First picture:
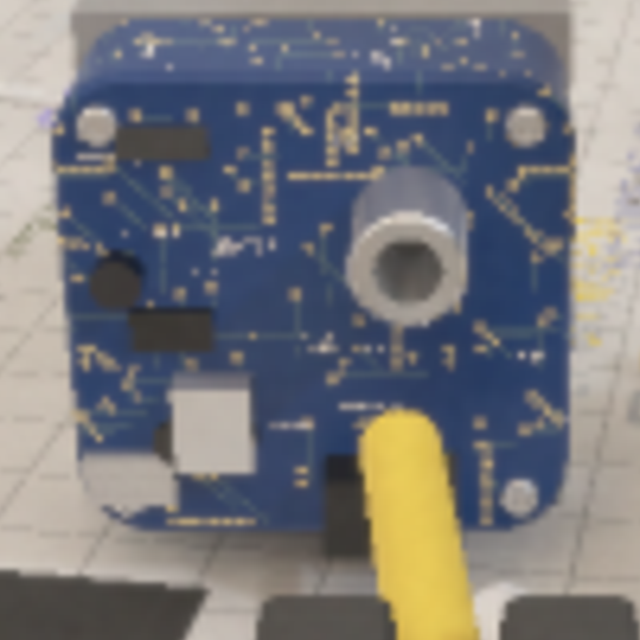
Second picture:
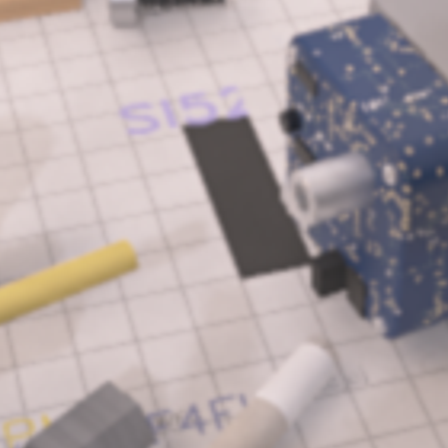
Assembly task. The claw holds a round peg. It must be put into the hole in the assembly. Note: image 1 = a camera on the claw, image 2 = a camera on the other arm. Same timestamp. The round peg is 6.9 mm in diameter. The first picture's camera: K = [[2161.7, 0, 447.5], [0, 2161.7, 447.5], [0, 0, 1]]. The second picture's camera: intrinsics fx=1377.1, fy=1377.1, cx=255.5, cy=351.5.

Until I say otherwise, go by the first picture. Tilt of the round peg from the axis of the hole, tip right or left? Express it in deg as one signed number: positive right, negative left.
-5

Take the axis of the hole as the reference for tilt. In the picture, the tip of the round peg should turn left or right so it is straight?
right

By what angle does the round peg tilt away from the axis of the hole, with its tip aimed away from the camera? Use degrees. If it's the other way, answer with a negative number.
0
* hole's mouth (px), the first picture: (407, 271)
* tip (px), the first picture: (400, 446)
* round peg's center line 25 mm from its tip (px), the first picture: (425, 596)
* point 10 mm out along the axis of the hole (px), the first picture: (406, 311)
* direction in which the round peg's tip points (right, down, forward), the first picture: [-0.10, -0.46, 0.89]
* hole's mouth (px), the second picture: (301, 198)
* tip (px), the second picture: (130, 254)
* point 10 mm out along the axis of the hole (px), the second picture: (258, 212)
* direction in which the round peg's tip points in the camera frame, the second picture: [0.86, -0.38, 0.33]
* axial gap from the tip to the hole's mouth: 39 mm
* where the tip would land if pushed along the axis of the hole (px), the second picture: (301, 198)
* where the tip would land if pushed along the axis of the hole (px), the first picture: (407, 272)
